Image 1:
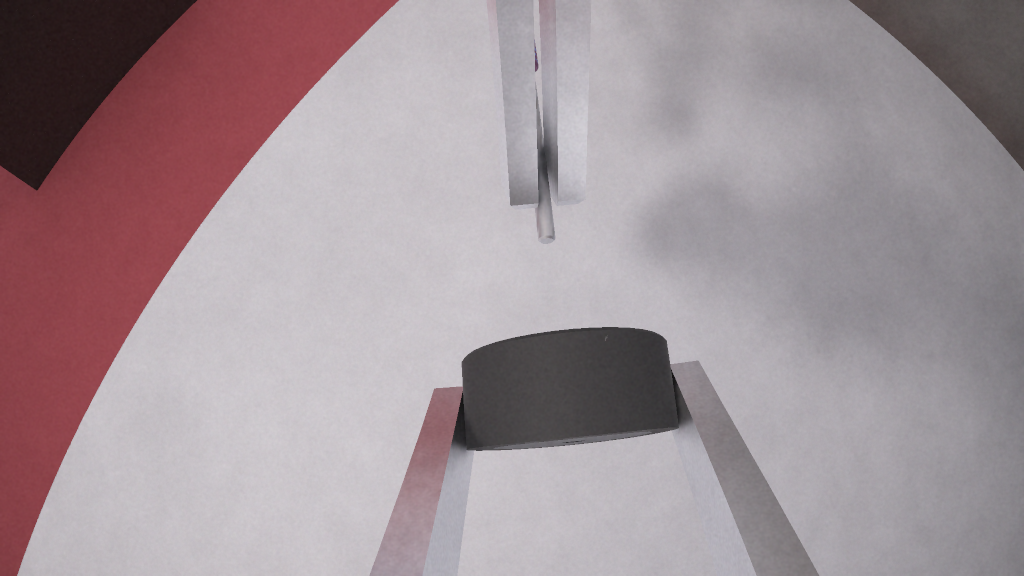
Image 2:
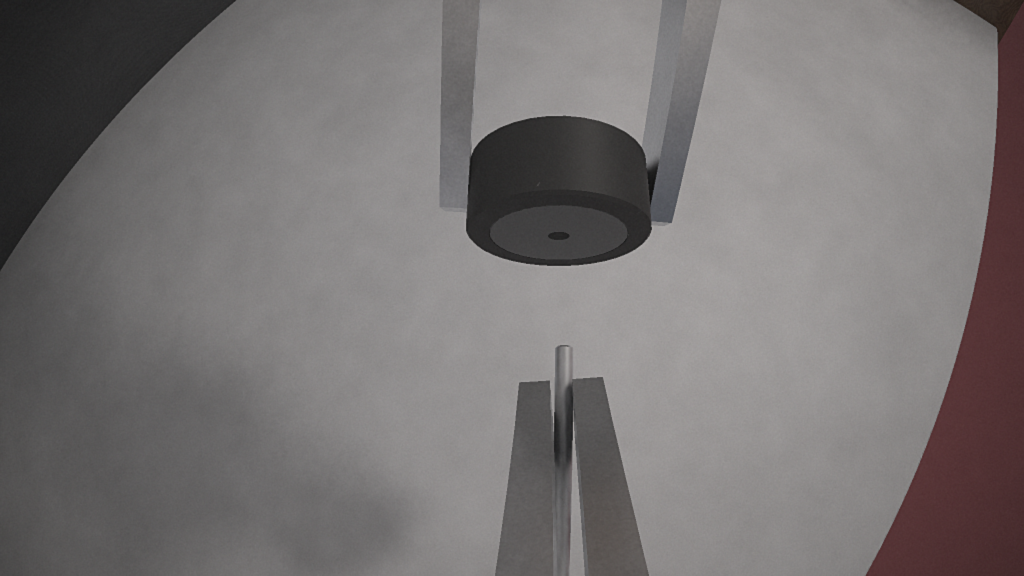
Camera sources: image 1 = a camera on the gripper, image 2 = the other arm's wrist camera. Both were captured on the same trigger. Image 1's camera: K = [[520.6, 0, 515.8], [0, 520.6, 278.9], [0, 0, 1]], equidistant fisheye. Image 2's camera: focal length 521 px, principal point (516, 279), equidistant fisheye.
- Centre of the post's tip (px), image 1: (547, 241)
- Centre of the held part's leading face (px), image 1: (564, 354)
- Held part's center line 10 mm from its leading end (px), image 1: (568, 397)
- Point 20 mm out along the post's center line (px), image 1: (555, 320)
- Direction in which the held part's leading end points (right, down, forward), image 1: [-0.08, -0.93, 0.35]
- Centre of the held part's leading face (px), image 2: (558, 236)
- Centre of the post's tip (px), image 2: (564, 346)
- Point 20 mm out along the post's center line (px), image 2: (564, 265)
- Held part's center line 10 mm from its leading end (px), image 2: (558, 200)
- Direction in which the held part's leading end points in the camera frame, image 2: [-0.03, 0.95, -0.31]
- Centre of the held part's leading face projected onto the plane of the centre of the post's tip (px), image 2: (558, 346)
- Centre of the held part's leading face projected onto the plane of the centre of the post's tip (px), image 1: (552, 241)
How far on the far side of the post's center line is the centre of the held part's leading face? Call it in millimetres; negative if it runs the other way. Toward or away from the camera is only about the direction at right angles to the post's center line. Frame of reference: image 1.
0.8
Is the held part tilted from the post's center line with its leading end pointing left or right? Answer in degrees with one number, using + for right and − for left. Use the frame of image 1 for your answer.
0.0
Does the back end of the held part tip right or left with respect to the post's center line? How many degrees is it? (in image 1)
0.0°
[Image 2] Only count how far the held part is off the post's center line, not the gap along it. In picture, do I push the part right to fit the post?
Yes
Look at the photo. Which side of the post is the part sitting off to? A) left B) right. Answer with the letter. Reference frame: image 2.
A
